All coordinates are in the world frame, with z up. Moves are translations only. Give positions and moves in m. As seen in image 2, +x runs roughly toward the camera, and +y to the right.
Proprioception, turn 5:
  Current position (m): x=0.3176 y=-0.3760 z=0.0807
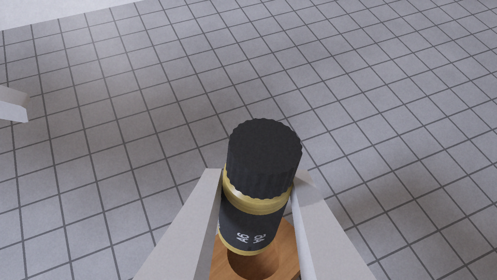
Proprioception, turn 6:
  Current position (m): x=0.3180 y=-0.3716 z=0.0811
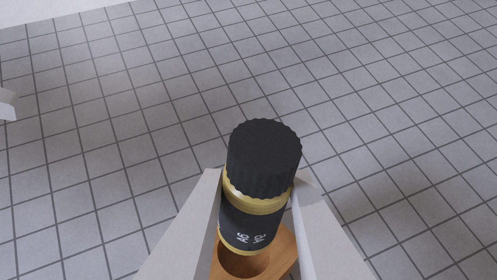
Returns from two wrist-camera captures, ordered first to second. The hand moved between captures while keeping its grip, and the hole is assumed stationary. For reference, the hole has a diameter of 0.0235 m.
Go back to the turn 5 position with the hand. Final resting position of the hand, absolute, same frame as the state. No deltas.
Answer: x=0.3176 y=-0.3760 z=0.0807
